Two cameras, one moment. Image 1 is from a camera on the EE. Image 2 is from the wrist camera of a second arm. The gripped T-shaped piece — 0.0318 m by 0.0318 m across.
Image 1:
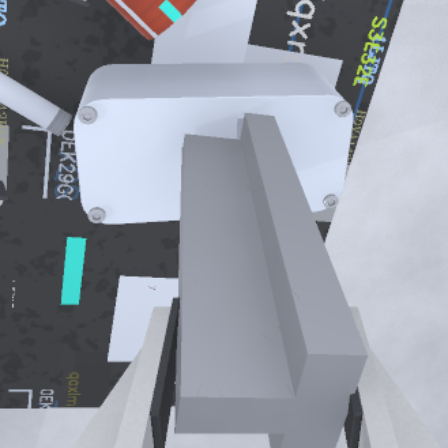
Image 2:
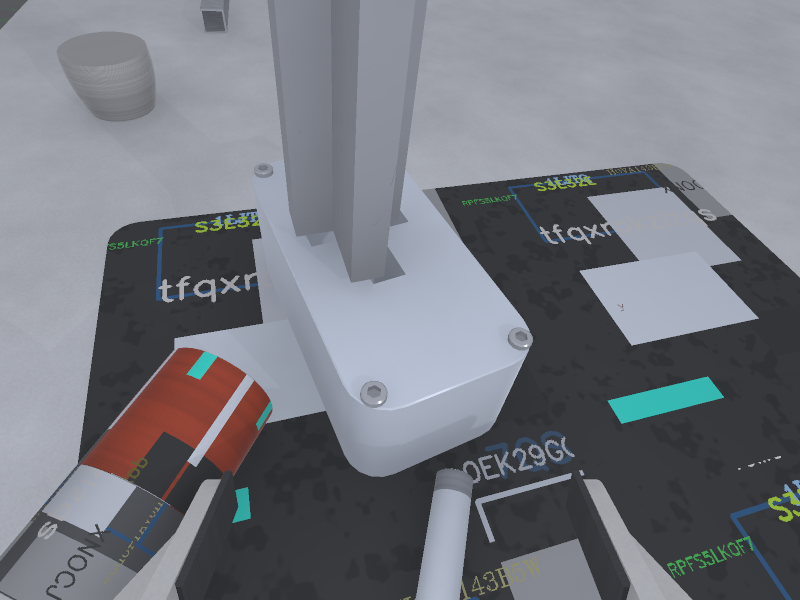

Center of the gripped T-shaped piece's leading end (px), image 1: [225, 149]
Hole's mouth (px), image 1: [224, 157]
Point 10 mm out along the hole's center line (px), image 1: [227, 169]
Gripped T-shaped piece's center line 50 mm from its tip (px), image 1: [237, 229]
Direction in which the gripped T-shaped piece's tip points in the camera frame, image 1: [-0.12, -0.40, 0.91]
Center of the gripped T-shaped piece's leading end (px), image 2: [353, 239]
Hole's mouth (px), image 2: [367, 243]
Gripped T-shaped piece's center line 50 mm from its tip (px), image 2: [358, 78]
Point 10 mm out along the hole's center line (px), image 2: [368, 217]
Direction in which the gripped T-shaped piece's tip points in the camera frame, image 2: [-0.10, 0.61, 0.79]
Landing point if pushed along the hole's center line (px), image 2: [352, 247]
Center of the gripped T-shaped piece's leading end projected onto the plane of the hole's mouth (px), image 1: [224, 146]
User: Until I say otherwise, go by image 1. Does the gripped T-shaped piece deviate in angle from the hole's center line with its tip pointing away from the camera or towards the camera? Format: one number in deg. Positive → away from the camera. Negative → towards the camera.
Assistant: 1
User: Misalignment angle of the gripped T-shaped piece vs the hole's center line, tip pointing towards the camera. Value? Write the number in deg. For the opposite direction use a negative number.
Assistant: -1
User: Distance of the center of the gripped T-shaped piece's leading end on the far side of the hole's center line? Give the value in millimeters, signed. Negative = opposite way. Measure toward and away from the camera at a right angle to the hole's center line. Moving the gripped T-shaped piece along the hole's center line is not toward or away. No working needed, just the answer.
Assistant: -4.7
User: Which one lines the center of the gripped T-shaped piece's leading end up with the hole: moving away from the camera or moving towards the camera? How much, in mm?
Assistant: Away, 4.7 mm
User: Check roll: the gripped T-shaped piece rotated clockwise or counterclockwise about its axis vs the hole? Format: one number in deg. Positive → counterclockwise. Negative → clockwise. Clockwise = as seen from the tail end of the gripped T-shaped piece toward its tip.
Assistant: -7
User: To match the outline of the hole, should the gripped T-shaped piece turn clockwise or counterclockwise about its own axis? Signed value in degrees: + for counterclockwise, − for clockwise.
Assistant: 7
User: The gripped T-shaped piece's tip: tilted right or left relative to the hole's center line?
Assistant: Right
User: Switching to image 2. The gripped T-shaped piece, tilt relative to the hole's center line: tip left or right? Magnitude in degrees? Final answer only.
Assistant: Left, 1°
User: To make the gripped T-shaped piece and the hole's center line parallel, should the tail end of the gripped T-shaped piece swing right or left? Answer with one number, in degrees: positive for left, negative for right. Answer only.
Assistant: 1
